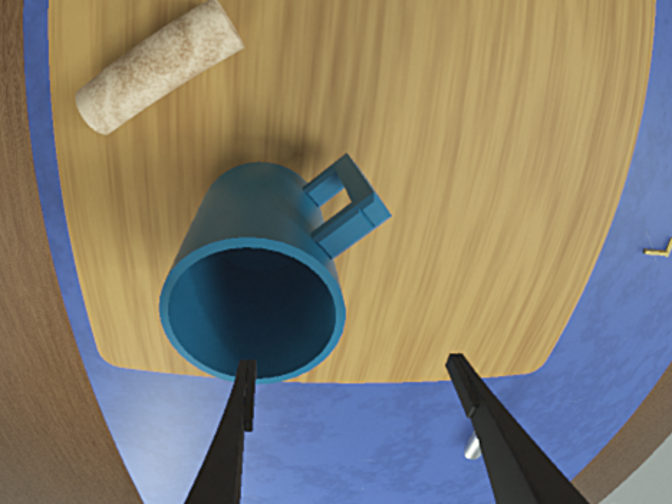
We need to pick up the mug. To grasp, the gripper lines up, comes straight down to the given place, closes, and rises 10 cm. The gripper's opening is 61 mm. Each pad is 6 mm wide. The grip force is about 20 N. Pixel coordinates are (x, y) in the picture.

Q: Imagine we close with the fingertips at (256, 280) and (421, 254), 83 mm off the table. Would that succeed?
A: Yes.
